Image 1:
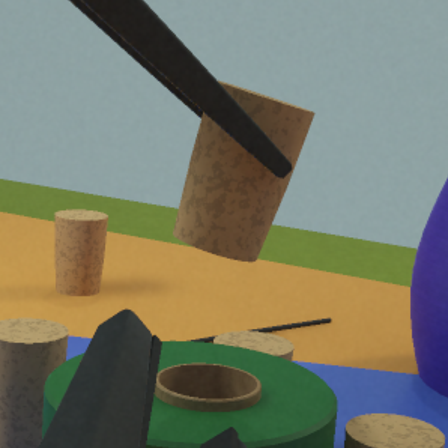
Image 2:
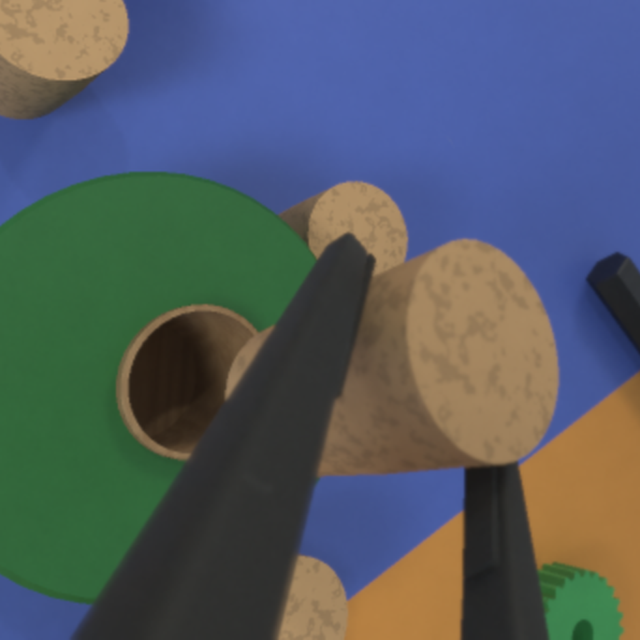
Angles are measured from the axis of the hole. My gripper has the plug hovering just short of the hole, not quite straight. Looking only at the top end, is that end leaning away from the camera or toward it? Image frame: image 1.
Away from the camera.
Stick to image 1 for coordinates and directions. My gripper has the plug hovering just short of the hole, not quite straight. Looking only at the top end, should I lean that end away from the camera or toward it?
Toward the camera.
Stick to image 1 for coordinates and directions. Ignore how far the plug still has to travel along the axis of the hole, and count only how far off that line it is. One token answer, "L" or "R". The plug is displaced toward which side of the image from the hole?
L
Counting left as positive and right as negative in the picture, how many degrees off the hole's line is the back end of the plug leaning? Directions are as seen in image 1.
-14°
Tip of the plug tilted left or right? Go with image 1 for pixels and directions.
Left
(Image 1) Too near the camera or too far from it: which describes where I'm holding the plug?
Too near the camera.
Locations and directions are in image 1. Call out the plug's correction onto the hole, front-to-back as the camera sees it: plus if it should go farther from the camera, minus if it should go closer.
+2.9 mm
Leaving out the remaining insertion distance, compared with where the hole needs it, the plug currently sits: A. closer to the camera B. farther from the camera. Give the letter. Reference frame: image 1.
A
